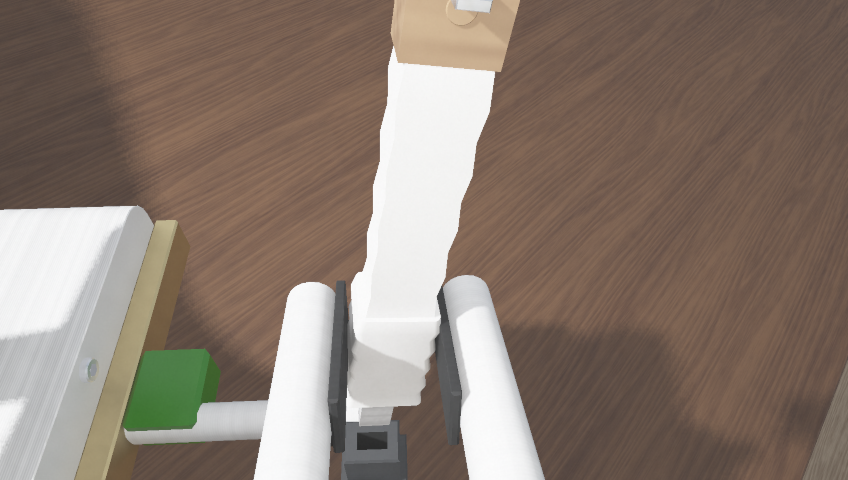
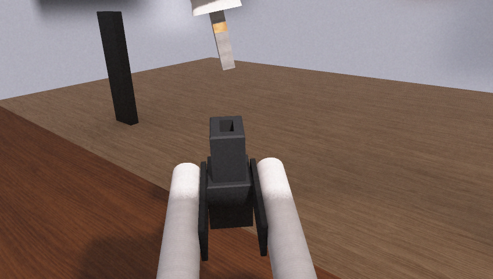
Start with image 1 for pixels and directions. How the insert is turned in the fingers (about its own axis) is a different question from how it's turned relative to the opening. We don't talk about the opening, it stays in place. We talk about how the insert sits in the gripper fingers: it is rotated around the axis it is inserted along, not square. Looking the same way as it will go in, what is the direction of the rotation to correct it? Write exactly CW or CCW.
CW
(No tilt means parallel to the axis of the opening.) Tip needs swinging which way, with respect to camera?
Away from the camera.
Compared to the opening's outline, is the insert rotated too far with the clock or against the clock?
against
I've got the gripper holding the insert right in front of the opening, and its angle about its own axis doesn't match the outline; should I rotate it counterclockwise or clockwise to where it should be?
Rotate it 5° clockwise.
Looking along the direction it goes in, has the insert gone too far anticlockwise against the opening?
Yes
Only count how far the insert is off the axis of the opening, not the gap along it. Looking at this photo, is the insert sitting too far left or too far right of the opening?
It's sitting too far right.
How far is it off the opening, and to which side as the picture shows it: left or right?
1 mm to the right
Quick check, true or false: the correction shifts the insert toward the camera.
False
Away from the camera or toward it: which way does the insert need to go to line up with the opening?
away
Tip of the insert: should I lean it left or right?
Right.
